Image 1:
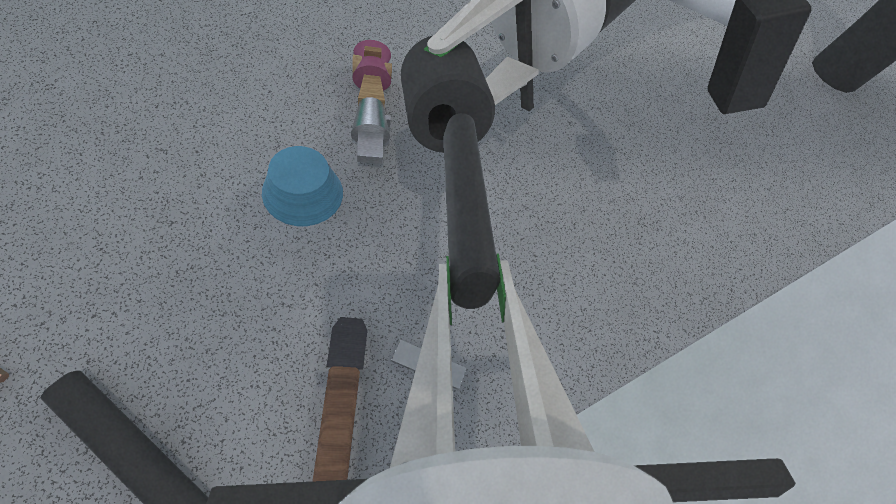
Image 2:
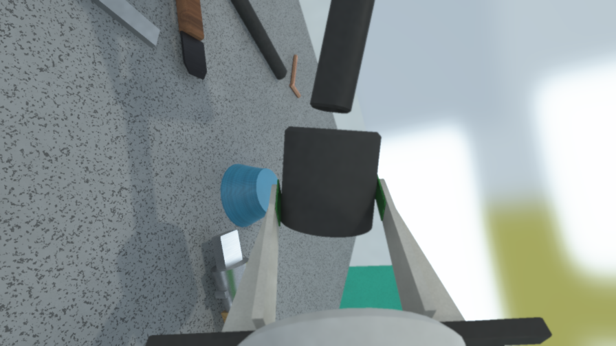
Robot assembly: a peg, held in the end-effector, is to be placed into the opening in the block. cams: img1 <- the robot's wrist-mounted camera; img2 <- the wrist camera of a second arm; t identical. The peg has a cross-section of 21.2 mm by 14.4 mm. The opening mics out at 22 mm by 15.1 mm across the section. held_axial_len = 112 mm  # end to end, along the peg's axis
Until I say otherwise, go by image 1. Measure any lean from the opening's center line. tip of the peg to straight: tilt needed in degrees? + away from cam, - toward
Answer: -8°
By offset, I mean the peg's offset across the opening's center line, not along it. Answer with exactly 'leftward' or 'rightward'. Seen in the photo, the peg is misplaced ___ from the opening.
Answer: rightward
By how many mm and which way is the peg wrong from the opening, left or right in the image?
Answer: 7.1 mm right
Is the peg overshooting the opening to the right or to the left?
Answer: right
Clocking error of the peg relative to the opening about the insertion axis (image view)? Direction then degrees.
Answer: CW 20 deg
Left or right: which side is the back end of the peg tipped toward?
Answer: Left
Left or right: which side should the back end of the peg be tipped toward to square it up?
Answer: Right
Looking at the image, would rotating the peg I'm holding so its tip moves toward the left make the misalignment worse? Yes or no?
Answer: No
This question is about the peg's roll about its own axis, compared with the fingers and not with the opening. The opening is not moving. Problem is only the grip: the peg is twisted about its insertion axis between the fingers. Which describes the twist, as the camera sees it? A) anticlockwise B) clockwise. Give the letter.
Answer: B
